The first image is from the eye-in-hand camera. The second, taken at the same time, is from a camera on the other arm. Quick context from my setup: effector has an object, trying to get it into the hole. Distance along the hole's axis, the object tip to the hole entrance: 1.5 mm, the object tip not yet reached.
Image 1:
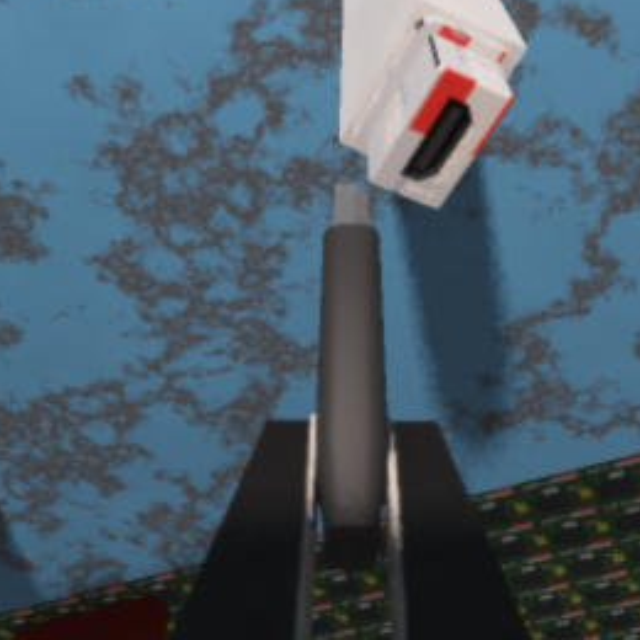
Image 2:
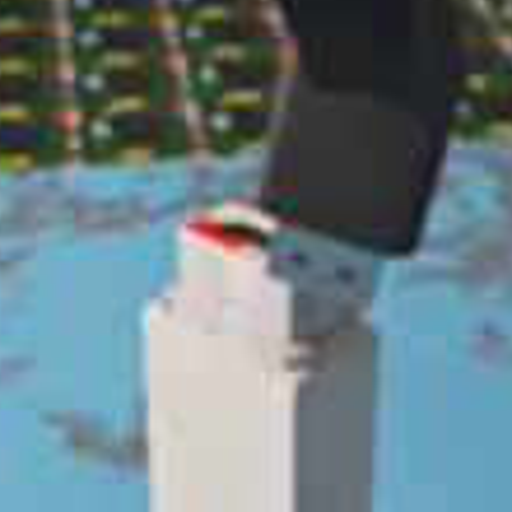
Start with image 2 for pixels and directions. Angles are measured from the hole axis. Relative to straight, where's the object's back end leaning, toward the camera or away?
It's leaning toward the camera.
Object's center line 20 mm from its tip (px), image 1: (351, 350)

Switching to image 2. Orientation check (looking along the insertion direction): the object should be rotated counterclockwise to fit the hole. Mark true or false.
False

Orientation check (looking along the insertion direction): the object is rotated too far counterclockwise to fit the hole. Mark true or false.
True
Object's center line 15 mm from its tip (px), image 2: (346, 184)
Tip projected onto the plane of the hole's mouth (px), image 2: (320, 296)
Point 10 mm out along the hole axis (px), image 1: (449, 189)
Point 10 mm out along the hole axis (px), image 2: (261, 171)
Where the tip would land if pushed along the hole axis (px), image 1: (351, 207)

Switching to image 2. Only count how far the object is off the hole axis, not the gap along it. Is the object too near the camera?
Yes

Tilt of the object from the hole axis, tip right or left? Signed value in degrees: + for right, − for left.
-11

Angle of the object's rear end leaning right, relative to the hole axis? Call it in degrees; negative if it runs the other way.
+11
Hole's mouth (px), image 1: (439, 143)
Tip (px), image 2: (320, 286)
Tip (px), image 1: (351, 214)
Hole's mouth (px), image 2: (261, 239)
